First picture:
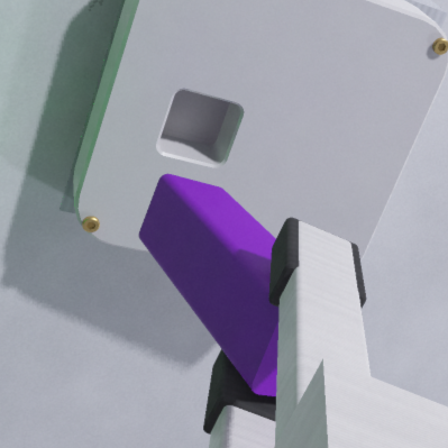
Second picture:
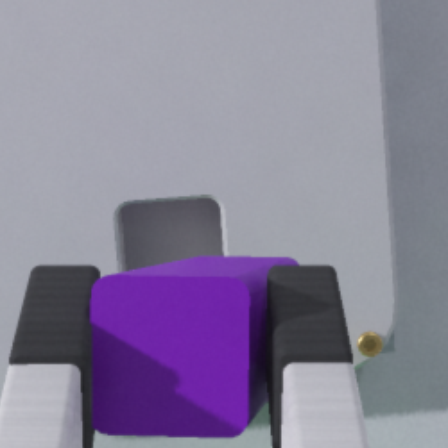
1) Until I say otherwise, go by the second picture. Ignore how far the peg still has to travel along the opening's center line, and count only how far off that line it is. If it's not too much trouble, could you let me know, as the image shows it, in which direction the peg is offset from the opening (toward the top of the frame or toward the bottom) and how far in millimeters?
Toward the bottom of the frame, 3.9 mm
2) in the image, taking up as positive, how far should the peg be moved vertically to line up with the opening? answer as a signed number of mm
+3.9 mm
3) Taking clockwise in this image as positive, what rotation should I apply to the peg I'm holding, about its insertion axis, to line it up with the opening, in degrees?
-5°
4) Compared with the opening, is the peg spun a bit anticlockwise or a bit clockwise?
clockwise
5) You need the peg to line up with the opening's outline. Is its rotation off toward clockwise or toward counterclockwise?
It's off toward clockwise.
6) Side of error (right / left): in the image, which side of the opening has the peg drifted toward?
Right
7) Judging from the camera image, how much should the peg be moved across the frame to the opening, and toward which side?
10.8 mm toward the left
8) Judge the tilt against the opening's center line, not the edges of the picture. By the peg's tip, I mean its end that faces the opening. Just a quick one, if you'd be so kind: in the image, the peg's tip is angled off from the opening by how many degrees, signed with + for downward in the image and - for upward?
+9°
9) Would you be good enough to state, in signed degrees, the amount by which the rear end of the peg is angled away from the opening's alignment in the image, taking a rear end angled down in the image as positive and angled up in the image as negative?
-9°
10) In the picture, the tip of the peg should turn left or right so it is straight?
left
